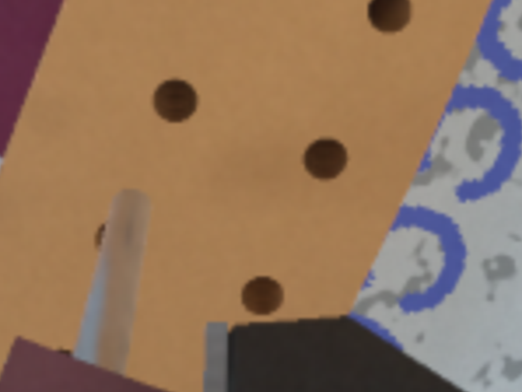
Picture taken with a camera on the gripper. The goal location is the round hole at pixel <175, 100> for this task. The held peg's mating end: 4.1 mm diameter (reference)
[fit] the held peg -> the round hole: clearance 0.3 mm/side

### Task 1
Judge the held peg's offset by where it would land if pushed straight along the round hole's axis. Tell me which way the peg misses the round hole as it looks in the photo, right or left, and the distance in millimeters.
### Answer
Left, 2.0 millimeters

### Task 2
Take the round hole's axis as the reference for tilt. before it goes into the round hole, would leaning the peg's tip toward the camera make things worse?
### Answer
yes

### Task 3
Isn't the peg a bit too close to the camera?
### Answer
No
